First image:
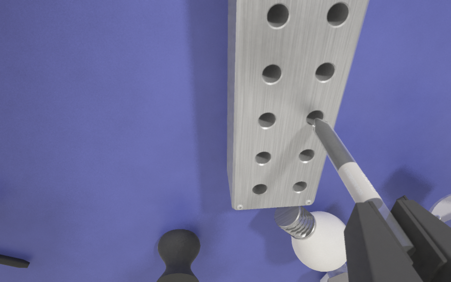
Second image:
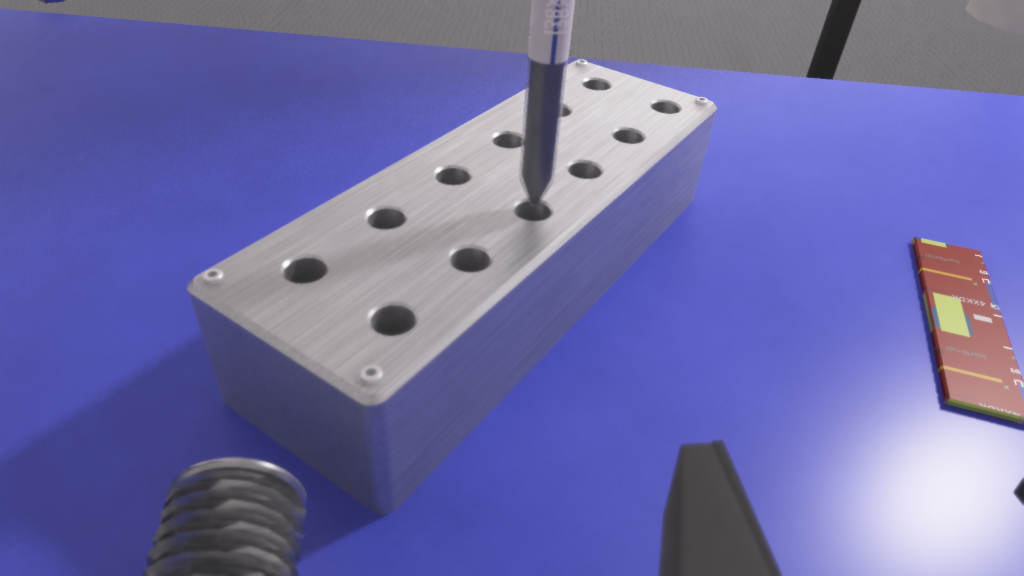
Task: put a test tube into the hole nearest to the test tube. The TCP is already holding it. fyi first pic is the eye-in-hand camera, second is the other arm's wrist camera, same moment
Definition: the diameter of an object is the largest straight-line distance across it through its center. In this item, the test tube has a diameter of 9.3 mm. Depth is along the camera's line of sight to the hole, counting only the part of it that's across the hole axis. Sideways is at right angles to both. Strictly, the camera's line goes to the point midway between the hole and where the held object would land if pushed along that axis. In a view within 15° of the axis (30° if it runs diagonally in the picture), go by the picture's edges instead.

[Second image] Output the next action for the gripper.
It's lined up and straight, so push it straight in.

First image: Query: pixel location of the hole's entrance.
(315, 118)

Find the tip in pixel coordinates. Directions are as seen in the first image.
(316, 119)

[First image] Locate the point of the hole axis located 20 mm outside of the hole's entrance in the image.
(328, 139)

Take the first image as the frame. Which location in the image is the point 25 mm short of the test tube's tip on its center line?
(333, 146)

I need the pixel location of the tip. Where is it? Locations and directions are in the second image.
(534, 204)

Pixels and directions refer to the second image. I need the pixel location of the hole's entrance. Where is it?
(533, 209)

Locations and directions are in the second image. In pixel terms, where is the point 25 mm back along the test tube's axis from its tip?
(541, 121)

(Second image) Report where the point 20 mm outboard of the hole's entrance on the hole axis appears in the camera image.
(538, 143)

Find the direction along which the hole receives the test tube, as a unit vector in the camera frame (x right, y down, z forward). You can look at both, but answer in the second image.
[-0.05, 0.76, 0.64]

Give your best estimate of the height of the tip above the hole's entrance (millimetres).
1.5

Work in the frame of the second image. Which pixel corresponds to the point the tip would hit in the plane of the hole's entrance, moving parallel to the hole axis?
(533, 209)

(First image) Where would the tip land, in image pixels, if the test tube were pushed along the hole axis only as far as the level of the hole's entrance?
(315, 118)

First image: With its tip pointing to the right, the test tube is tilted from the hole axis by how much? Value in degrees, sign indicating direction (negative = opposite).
0
